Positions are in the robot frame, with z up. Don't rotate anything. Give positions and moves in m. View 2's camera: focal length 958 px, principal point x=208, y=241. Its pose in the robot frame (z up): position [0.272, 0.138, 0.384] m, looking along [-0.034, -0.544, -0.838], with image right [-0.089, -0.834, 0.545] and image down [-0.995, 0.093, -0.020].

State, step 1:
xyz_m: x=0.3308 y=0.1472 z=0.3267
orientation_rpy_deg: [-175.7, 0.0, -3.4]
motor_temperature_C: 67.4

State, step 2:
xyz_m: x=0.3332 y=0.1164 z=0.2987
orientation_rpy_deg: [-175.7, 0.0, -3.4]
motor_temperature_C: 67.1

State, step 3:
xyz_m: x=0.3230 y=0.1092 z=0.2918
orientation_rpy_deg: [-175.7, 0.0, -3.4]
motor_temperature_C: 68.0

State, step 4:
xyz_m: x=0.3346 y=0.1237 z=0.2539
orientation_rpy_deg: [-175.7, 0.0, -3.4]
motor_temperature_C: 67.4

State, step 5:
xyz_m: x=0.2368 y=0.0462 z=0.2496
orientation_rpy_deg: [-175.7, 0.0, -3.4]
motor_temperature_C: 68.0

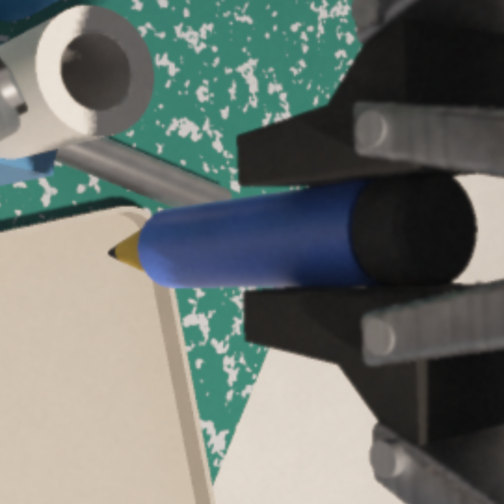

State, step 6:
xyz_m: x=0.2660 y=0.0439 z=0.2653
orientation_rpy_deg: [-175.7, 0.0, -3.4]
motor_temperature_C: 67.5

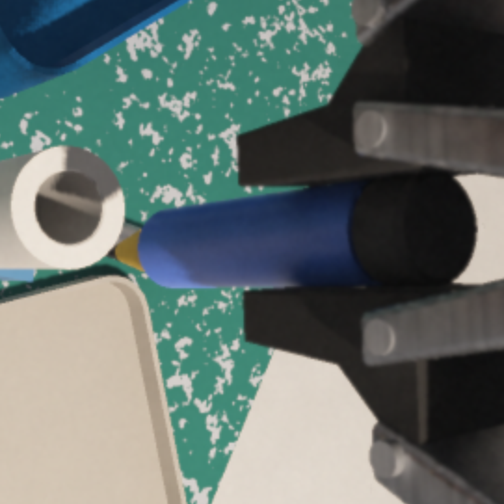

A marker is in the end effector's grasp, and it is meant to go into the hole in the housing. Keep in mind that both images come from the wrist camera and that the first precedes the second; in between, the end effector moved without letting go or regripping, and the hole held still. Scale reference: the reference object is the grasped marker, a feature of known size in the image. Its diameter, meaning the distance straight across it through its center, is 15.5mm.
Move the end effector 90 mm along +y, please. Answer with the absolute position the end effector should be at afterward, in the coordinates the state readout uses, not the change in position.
x=0.2660 y=0.1339 z=0.2653
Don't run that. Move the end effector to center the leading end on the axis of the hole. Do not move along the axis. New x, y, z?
x=0.2769 y=0.0445 z=0.2653
